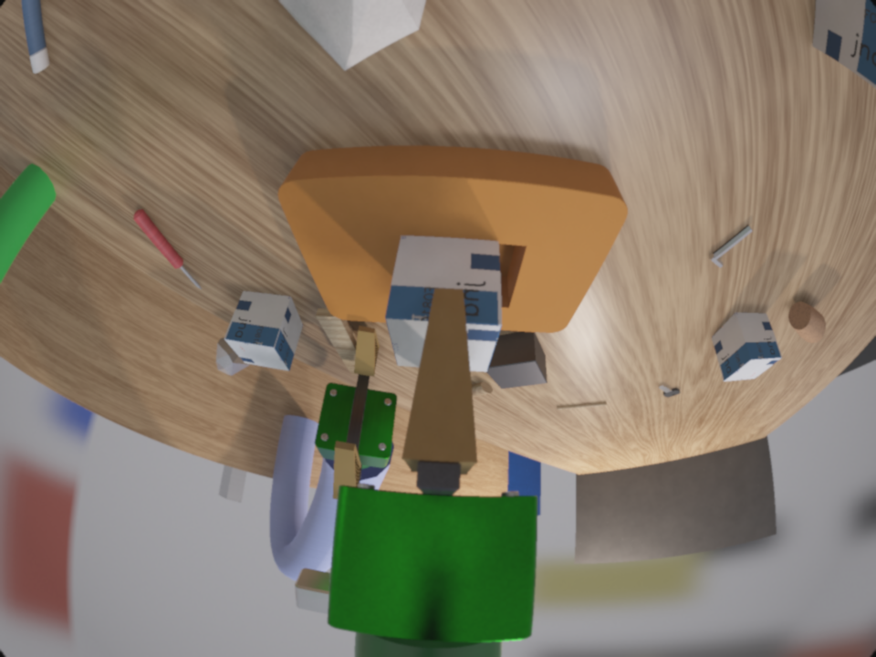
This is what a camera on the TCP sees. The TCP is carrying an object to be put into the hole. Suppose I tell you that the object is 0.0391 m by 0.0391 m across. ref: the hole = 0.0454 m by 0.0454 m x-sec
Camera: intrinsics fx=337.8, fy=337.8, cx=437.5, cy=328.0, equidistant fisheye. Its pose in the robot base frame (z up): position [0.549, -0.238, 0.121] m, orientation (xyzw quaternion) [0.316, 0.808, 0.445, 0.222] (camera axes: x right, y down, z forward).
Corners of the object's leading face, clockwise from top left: (402, 235), (497, 241), (486, 296), (408, 291)
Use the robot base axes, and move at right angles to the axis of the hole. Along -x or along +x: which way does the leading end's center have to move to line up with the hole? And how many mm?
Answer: -x, 2.7 mm
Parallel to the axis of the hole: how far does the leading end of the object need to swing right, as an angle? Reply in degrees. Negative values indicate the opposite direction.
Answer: 0
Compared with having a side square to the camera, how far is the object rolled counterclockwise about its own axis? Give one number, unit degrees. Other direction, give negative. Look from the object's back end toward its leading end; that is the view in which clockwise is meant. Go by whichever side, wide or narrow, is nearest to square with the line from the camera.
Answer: 1
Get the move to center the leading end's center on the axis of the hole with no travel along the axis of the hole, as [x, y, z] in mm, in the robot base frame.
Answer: [-2.7, 9.9, 0.0]
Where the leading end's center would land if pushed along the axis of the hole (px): (448, 268)
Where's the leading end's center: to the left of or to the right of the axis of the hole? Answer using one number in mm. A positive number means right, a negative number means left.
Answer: -8.9
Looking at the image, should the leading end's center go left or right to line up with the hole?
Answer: Right
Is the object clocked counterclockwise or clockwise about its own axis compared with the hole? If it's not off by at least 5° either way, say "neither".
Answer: neither
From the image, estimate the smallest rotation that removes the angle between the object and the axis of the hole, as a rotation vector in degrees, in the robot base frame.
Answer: [0, 0, 0]
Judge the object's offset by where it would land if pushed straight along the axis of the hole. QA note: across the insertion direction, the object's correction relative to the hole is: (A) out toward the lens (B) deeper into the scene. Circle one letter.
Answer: B
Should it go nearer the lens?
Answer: No
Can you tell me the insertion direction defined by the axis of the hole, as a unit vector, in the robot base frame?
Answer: [0.00, 0.00, -1.00]
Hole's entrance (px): (468, 276)
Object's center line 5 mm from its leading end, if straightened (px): (448, 277)
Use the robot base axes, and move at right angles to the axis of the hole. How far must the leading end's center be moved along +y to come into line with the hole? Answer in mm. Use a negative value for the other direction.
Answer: 9.9
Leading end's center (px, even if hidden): (448, 268)
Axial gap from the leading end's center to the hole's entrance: 0.1 mm
